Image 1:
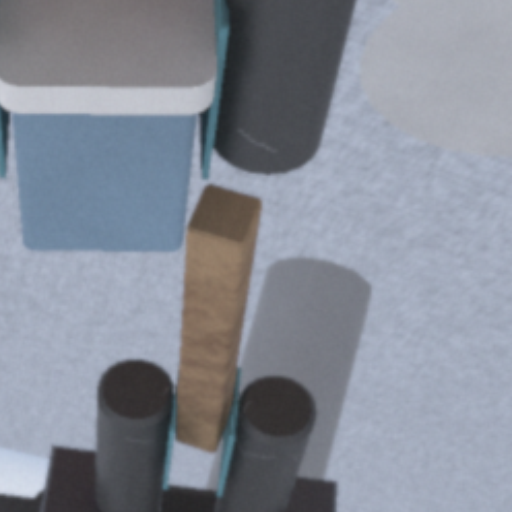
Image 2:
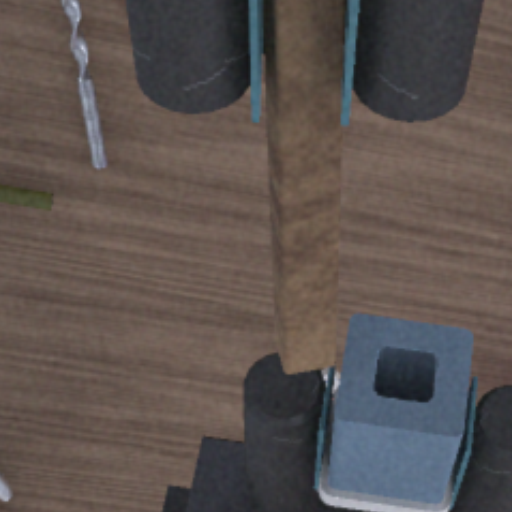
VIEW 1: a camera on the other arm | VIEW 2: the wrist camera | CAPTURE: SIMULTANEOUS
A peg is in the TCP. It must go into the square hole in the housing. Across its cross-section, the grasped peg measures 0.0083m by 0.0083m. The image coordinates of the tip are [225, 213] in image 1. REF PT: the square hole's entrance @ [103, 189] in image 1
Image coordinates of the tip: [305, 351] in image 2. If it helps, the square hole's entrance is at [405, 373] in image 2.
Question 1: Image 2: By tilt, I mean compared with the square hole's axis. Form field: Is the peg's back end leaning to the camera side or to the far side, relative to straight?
The back end leans 5.6° to the far side.
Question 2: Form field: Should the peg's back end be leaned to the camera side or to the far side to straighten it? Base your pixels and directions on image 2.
The back end should be leaned 5.6° to the camera side.
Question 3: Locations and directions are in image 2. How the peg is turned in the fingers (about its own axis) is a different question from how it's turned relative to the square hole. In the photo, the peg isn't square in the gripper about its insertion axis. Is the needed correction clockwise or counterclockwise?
Clockwise
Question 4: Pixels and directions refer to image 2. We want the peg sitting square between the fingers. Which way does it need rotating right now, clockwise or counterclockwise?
It needs rotating clockwise, by 13.7°.
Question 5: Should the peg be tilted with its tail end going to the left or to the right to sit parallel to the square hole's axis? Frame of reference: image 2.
Right
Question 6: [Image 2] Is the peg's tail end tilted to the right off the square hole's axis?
No
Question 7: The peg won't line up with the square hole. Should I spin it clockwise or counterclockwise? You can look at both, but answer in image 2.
Spin it 21.3° clockwise.
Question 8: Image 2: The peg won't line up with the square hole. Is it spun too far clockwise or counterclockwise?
It's spun 21.3° too far counterclockwise.
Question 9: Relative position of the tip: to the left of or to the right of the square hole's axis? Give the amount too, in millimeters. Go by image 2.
16.2 mm left
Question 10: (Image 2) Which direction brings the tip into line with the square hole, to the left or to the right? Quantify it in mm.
16.2 mm right
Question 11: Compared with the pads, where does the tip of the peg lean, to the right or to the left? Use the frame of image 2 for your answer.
Right
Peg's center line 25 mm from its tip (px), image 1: [214, 311]
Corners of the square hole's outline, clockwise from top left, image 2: [379, 344], [437, 352], [432, 403], [372, 394]
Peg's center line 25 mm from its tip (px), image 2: [304, 238]
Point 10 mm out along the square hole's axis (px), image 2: [412, 338]
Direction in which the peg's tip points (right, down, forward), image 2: [0.00, 0.55, 0.84]
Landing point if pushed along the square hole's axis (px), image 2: [304, 363]
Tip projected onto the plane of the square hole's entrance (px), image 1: [227, 195]
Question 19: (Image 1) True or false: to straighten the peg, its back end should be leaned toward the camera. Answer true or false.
true
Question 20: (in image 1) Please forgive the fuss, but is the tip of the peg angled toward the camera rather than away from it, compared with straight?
Yes
